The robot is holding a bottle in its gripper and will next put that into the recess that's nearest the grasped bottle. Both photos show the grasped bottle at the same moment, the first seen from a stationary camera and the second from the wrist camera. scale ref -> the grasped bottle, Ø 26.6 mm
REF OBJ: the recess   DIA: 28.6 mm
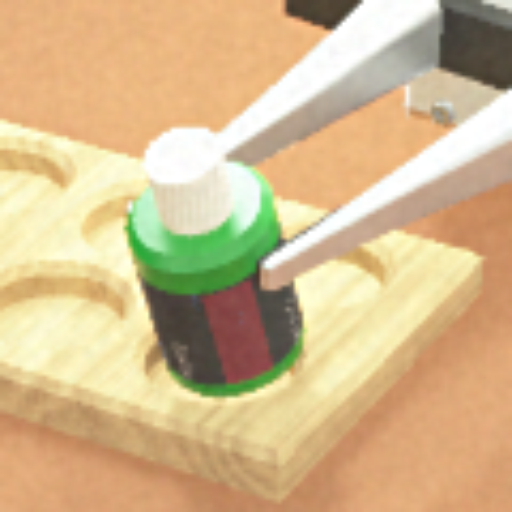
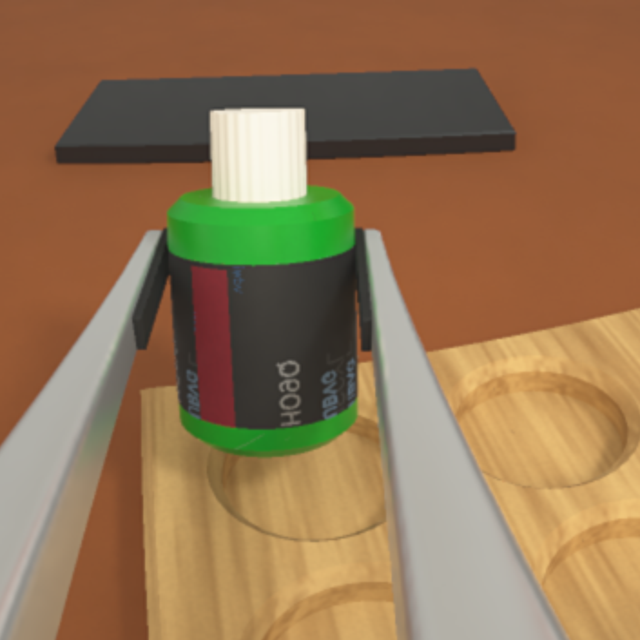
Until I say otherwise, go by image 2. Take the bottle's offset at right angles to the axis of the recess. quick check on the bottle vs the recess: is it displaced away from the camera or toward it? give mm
away from the camera, 3.4 mm

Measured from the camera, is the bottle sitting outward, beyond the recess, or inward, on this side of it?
Outward

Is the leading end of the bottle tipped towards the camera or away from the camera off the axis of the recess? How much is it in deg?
towards, 19°

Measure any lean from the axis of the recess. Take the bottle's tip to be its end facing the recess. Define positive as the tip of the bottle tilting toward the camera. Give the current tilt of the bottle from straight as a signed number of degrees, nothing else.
19
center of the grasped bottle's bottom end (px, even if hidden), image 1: (236, 350)
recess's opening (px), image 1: (219, 355)
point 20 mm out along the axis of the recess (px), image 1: (220, 259)
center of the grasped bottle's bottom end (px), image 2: (269, 424)
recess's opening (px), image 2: (314, 460)
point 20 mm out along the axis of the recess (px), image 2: (309, 360)
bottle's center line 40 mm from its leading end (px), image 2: (258, 163)
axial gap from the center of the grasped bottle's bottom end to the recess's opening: 5.0 mm
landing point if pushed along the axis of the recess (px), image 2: (271, 447)
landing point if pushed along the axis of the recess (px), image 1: (236, 374)

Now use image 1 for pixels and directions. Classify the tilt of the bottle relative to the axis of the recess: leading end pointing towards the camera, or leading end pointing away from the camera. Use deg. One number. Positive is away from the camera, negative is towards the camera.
14
